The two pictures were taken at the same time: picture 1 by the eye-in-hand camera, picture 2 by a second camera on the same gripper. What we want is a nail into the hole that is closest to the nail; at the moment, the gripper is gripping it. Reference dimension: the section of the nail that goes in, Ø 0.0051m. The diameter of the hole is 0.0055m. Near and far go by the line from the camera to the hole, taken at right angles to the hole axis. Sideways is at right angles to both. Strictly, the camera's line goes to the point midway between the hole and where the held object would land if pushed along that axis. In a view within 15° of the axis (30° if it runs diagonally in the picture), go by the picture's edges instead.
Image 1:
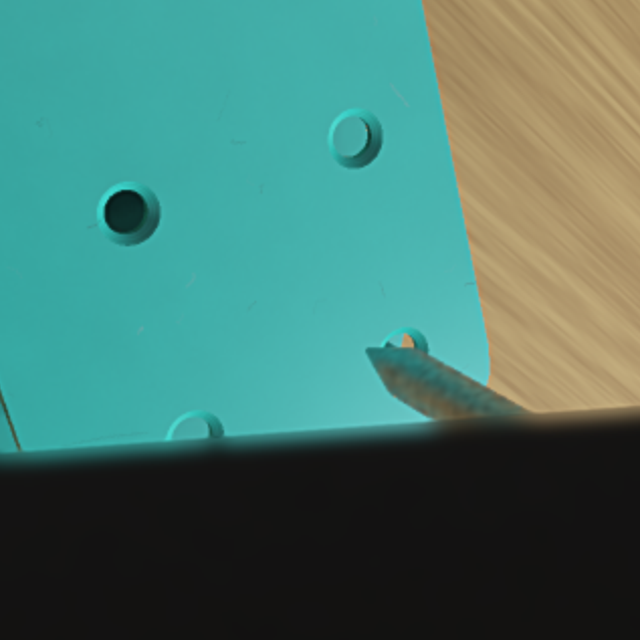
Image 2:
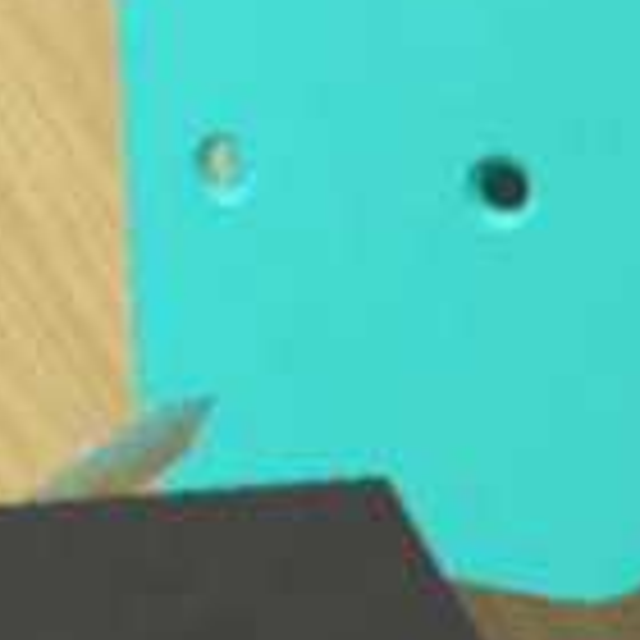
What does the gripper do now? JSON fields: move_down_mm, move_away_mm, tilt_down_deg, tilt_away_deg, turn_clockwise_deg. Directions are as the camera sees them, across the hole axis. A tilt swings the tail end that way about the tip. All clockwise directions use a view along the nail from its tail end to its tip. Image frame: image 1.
{"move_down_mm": 0.1, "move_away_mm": -0.2, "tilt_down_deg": 0, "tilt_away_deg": 0, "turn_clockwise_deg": 0}

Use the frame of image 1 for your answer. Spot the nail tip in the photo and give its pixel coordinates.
(368, 350)

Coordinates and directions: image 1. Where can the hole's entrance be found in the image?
(129, 213)

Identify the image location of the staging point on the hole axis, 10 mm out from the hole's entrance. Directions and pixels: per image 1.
(161, 232)

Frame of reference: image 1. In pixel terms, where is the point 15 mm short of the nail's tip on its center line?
(448, 397)

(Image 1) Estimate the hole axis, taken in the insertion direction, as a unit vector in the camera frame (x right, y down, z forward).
[-0.62, -0.33, 0.72]

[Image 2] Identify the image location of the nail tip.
(210, 399)

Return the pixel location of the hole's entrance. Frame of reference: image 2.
(500, 191)

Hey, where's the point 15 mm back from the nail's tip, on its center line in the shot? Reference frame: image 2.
(115, 467)

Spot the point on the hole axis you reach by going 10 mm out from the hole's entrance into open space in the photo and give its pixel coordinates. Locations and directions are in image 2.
(460, 220)

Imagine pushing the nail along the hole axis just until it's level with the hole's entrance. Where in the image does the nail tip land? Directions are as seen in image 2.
(498, 191)

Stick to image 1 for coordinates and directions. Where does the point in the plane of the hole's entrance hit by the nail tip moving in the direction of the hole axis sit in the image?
(130, 213)
